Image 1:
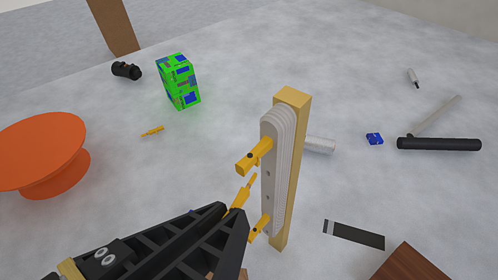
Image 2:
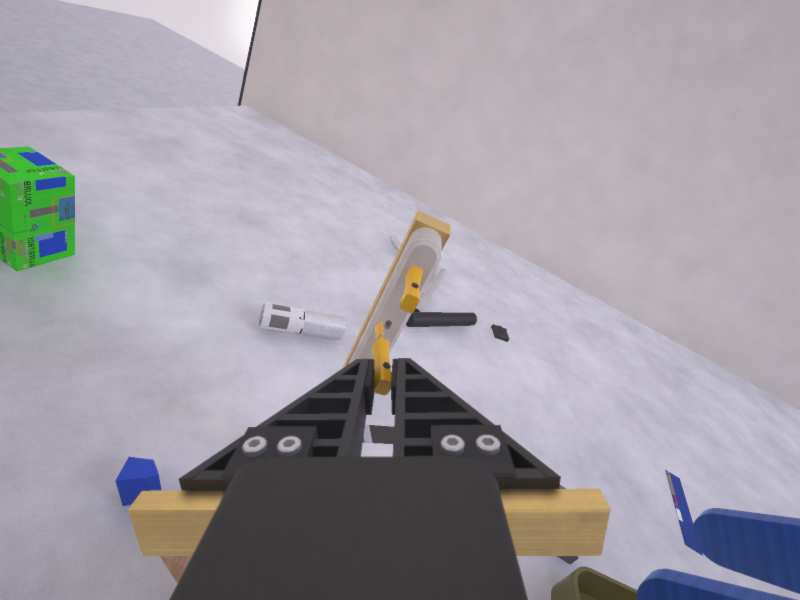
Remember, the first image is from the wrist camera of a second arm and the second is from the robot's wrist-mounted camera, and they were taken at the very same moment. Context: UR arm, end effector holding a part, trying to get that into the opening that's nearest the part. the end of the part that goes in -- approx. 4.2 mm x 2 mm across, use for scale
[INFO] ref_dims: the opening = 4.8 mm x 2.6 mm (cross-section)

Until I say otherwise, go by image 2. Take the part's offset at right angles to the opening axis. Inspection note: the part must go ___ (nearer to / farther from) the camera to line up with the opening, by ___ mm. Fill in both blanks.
Farther from, 2.8 mm

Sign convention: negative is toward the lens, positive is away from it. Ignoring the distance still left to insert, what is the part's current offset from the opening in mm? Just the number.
-2.8

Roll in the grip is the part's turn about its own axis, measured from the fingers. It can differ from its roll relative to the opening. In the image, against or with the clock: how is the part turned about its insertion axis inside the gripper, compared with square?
with the clock

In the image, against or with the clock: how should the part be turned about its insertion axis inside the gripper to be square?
against the clock

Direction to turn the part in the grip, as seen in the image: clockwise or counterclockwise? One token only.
counterclockwise

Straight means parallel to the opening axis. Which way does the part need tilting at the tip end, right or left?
Right

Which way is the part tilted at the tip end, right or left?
Left

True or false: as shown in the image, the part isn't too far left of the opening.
False

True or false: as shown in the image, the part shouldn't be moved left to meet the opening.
True
